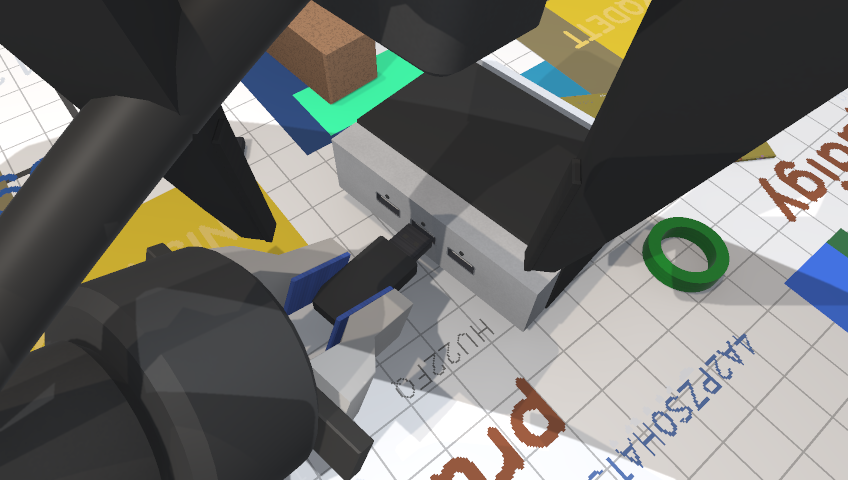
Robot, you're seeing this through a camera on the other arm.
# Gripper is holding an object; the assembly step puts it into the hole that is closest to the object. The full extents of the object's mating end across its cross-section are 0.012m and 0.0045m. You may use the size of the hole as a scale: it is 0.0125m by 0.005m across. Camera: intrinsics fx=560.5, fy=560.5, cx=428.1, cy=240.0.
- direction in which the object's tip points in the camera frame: [0.65, -0.60, 0.47]
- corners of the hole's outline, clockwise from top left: (411, 218), (435, 237), (435, 244), (411, 226)
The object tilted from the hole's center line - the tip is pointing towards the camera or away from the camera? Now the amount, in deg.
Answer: 3 degrees away
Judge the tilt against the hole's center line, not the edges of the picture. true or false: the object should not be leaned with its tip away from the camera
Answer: true
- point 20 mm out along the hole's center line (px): (385, 264)
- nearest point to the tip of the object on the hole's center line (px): (420, 234)
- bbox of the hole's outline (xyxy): [411, 218, 435, 244]
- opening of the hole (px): (423, 231)
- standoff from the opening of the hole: 2 mm
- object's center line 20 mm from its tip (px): (384, 267)
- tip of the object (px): (420, 234)
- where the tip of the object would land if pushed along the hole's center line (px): (423, 232)
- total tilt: 3 degrees
